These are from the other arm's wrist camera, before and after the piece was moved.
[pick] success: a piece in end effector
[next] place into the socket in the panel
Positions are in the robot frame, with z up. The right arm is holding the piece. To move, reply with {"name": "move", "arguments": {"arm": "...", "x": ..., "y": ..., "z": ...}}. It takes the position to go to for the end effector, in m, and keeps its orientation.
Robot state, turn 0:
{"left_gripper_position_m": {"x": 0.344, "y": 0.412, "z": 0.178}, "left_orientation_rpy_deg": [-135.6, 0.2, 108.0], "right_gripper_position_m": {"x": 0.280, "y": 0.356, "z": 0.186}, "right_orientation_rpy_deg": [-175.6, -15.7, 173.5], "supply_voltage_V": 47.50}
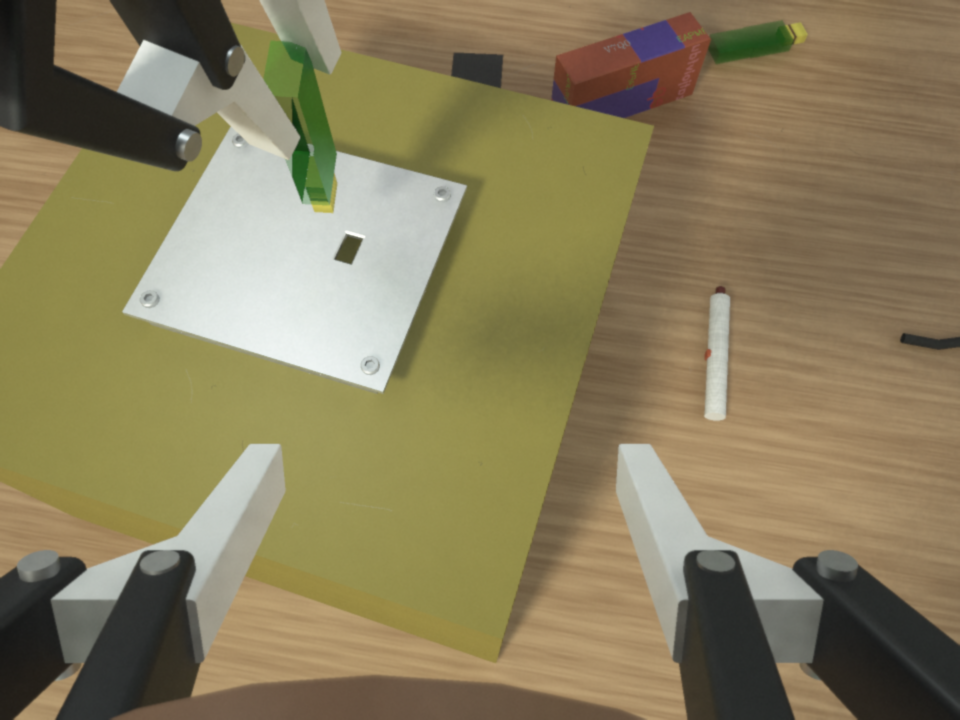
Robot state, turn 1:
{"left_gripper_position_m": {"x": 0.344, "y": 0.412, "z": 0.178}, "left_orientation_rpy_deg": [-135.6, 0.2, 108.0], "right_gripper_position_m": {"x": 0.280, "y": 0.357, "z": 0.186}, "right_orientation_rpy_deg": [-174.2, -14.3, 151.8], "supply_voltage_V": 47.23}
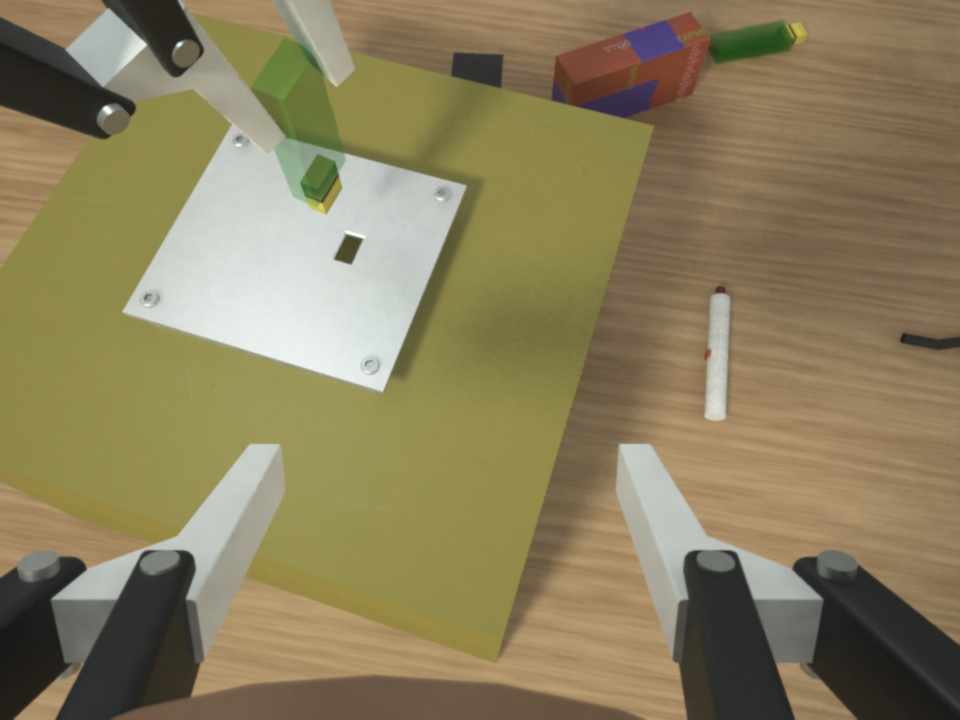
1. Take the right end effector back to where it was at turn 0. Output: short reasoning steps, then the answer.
Now at {"x": 0.280, "y": 0.357, "z": 0.186}
Move by {"x": 0.000, "y": -0.001, "z": 0.000}
x: 0.280 + 0.000 = 0.280
y: 0.357 - 0.001 = 0.356
z: 0.186 + 0.000 = 0.186
Answer: {"name": "move", "arguments": {"arm": "right", "x": 0.280, "y": 0.356, "z": 0.186}}

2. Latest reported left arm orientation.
[-135.6, 0.2, 108.0]

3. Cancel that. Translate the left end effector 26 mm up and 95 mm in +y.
{"name": "move", "arguments": {"arm": "left", "x": 0.344, "y": 0.507, "z": 0.204}}
